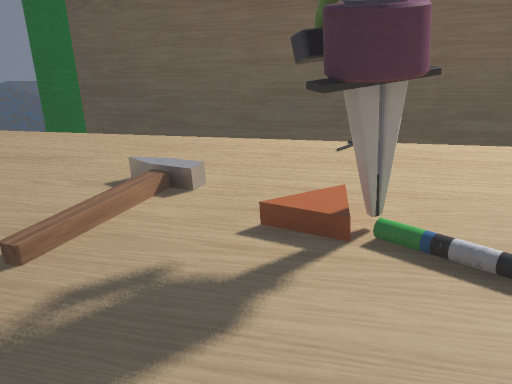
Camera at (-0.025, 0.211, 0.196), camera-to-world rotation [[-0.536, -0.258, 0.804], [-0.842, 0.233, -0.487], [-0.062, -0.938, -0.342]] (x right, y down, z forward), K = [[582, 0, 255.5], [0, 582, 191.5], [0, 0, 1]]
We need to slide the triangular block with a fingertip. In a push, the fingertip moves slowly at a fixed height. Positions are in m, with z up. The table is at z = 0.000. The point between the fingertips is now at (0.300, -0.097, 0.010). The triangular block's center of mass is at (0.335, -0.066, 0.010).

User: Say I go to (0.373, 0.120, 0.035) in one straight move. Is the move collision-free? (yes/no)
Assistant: no
